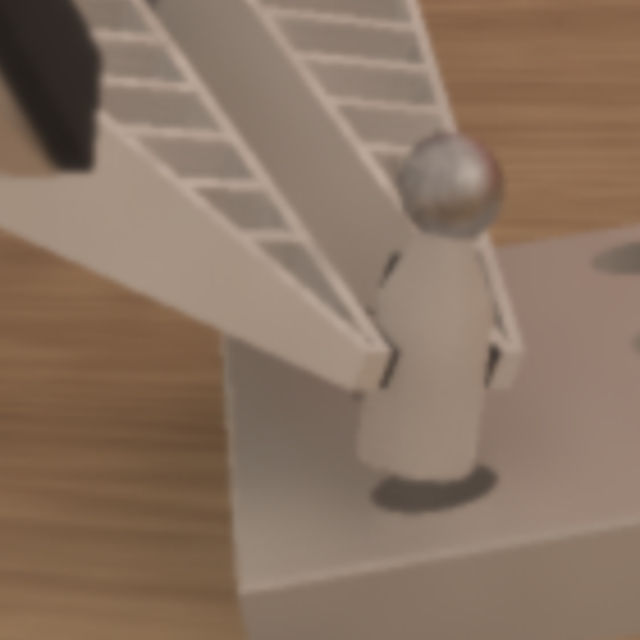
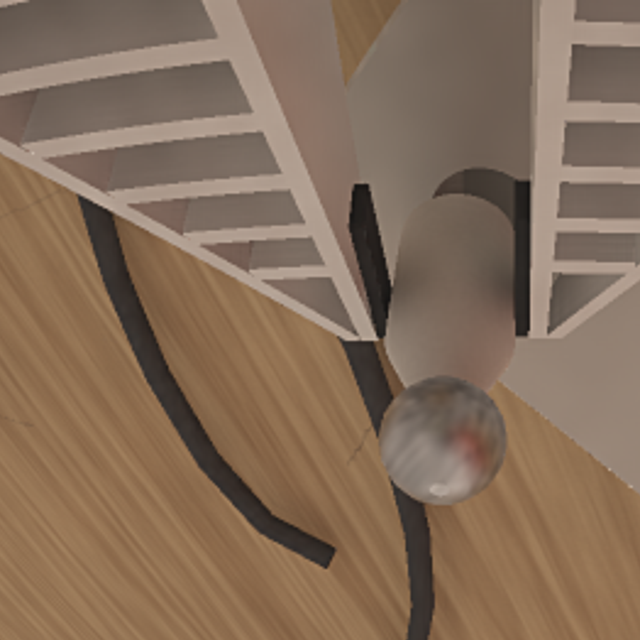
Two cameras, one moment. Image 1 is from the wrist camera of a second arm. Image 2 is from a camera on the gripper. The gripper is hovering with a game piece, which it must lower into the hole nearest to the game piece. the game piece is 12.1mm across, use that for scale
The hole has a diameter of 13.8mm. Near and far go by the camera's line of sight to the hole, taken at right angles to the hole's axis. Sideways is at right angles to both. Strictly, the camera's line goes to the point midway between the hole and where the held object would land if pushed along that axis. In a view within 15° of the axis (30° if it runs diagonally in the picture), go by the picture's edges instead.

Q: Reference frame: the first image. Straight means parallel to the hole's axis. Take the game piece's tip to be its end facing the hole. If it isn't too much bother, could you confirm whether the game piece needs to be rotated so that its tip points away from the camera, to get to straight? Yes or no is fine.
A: Yes

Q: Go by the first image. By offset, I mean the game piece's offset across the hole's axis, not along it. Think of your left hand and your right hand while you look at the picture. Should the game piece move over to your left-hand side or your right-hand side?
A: It should move over to the right-hand side.

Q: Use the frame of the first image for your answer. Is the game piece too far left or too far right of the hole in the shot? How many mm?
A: Left, 1.6 mm

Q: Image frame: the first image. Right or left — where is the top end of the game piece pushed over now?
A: It is pushed over to the right.

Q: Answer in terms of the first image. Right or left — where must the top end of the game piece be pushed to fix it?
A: It must be pushed to the left.

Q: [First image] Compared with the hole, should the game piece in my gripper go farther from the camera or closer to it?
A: It should go farther from the camera.

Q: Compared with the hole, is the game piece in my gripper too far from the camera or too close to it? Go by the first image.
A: It's too close to the camera.
